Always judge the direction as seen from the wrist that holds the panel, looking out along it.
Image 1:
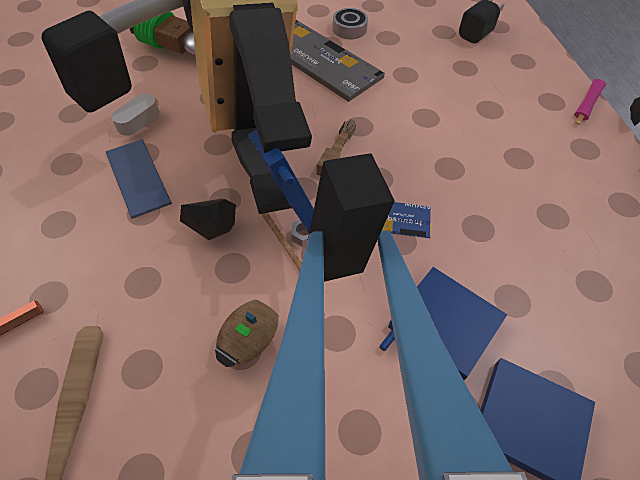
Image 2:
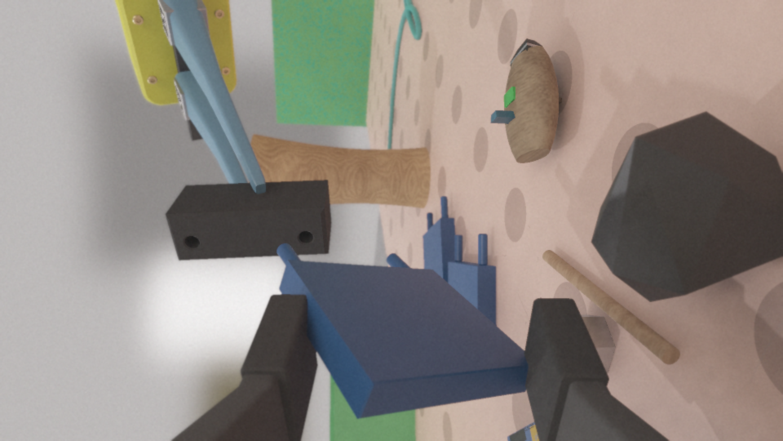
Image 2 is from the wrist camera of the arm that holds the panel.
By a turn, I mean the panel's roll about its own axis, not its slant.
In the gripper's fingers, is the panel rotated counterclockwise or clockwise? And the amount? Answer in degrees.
clockwise, 24°

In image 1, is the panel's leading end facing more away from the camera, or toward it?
toward
